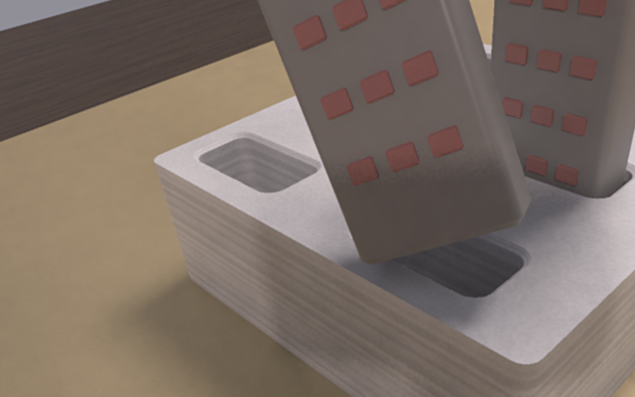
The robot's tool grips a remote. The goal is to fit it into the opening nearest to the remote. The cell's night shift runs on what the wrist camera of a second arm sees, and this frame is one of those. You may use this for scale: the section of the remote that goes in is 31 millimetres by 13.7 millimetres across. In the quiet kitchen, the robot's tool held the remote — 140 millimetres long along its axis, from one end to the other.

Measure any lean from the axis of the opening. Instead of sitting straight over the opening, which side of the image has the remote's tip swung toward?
Right
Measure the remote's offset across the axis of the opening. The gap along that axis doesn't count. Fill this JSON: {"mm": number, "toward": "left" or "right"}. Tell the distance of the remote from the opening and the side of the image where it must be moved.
{"mm": 2.1, "toward": "left"}
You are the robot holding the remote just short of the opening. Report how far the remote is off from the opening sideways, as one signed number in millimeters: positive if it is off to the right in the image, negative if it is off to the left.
+2.1 mm
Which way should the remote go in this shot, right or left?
It should go left.
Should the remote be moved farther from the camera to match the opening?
Yes
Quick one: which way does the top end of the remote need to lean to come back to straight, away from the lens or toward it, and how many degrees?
Toward the lens, 20.4°
